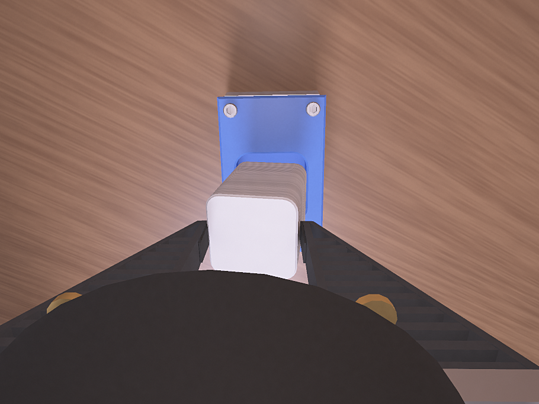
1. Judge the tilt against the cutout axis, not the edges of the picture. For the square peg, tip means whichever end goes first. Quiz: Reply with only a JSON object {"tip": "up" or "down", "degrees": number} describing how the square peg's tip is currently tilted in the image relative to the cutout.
{"tip": "up", "degrees": 5}
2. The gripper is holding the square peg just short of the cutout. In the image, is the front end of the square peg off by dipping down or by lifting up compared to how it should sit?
up
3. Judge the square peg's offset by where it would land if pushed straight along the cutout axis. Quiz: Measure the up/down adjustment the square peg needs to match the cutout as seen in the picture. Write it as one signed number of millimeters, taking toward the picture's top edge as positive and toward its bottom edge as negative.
-2.1 mm
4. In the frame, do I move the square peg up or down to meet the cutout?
down
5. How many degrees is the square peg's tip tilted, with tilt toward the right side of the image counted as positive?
9°
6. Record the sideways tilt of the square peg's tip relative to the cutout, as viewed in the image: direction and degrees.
Right, 9°
